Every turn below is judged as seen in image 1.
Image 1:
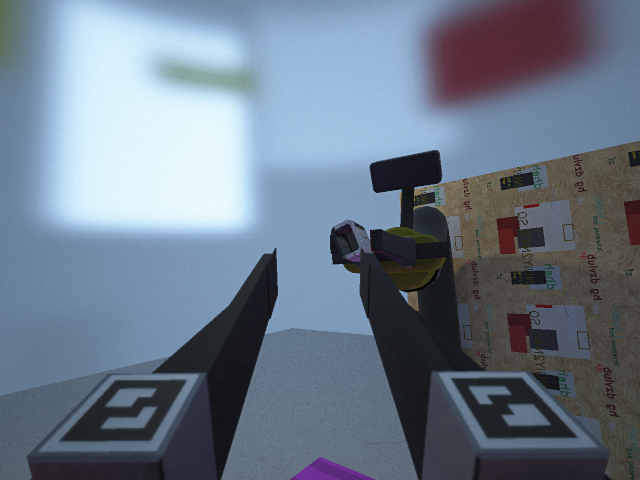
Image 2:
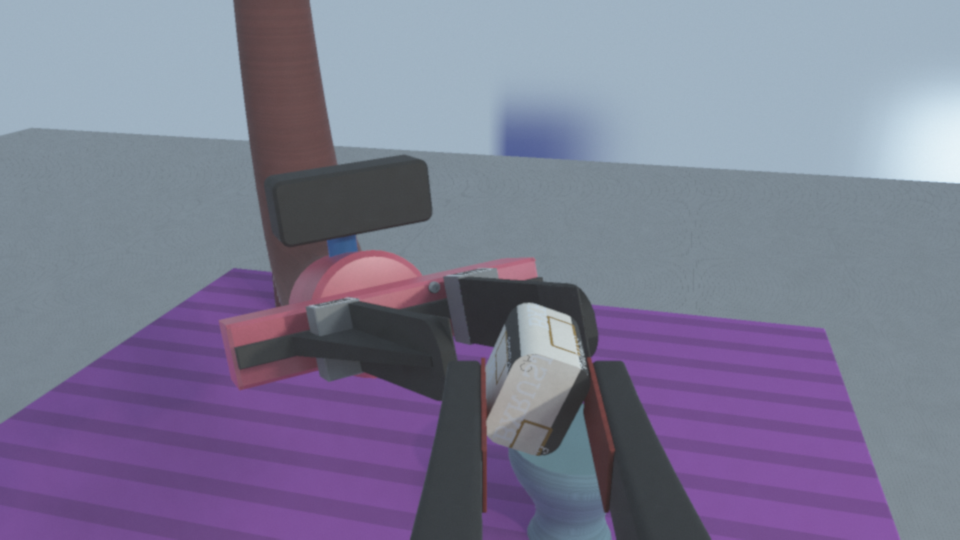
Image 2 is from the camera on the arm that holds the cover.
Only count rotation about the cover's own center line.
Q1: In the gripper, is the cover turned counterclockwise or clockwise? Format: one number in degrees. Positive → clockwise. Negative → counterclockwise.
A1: -20.9
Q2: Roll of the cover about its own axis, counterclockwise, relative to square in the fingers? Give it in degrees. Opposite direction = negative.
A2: 20.9
